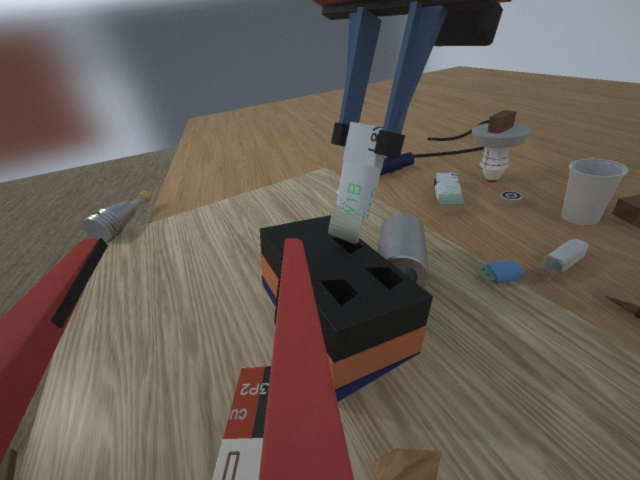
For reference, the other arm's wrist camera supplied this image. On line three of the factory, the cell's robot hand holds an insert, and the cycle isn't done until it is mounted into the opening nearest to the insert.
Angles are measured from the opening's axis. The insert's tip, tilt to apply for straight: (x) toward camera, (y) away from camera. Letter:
y
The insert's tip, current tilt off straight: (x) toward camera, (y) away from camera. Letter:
x
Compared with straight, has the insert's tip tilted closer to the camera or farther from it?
Closer to the camera.
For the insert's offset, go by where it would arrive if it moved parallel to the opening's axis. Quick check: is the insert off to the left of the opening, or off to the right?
It's off to the left.
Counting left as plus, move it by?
-2 mm
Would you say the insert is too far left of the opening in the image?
Yes
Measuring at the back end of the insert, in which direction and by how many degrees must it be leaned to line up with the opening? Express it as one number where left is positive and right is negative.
+8°
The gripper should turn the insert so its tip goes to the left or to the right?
So the tip goes to the right.
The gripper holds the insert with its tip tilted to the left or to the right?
The tip is tilted to the left.
